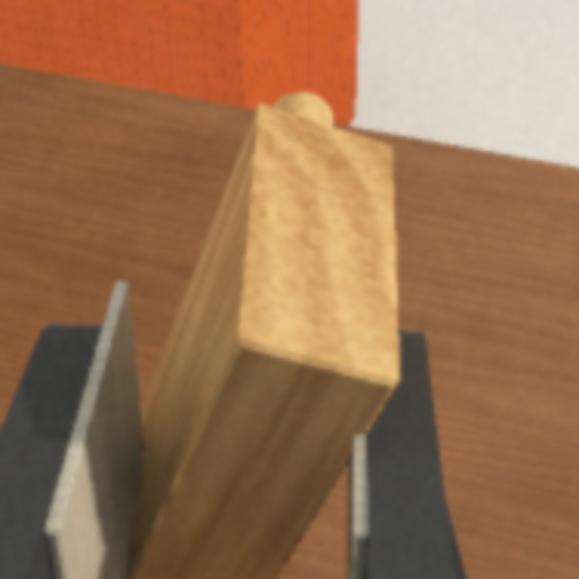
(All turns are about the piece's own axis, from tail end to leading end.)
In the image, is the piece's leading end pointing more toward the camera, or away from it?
away
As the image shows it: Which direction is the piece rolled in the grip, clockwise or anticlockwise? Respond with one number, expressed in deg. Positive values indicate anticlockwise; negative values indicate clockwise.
-20
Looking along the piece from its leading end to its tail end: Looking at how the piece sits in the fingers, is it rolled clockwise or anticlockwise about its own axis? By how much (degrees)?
anticlockwise, 20°
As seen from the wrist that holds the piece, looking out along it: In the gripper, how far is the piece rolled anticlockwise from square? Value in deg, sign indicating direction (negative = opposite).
-20
